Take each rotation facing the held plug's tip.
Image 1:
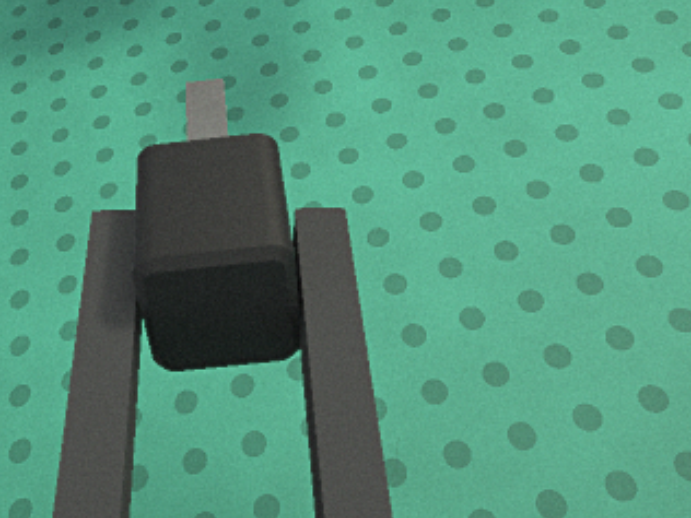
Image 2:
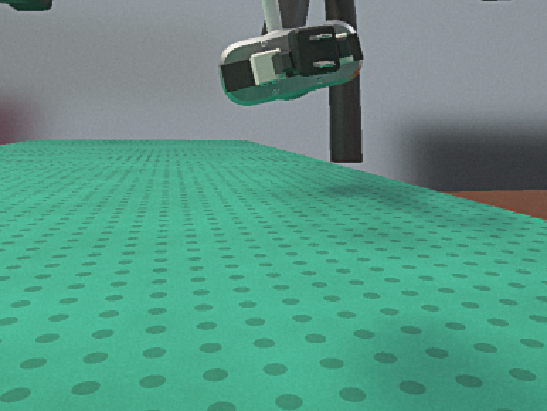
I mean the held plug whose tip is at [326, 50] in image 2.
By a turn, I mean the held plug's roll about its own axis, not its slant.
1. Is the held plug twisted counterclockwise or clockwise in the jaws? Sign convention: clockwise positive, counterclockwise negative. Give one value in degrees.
6

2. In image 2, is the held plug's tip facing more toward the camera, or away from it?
toward

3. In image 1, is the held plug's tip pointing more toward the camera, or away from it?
away

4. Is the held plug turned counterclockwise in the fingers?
no
